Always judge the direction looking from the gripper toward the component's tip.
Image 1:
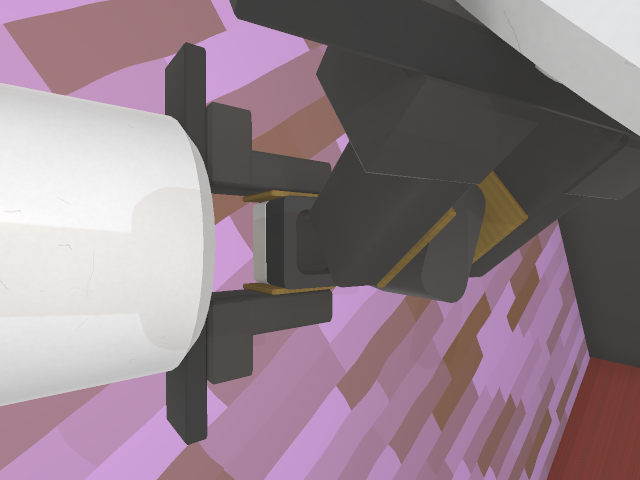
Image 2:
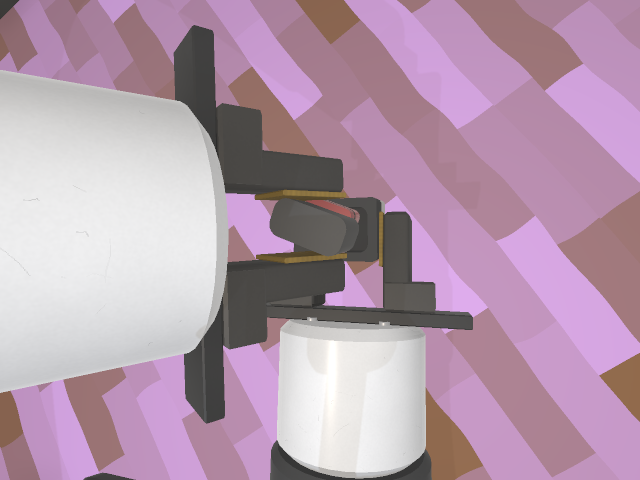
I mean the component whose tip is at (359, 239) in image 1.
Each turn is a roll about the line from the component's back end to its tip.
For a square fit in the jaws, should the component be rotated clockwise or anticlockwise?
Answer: Anticlockwise
